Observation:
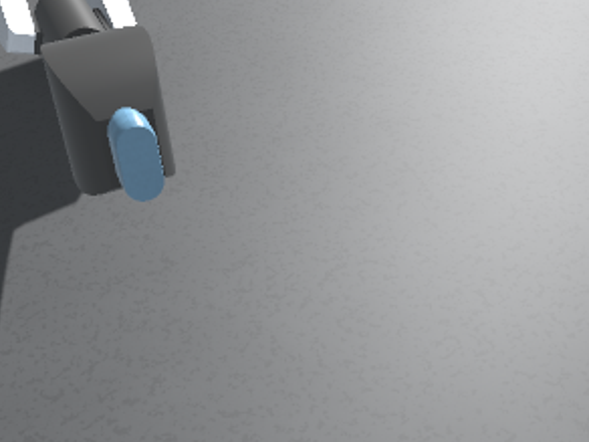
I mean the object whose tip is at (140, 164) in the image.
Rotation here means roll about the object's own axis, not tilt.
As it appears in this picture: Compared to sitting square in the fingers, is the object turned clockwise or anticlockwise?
Anticlockwise
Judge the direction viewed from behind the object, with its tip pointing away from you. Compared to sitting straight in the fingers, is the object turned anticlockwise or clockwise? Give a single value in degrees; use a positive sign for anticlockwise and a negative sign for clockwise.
-18
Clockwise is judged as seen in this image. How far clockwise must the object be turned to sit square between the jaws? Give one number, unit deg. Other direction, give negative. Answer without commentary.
+18
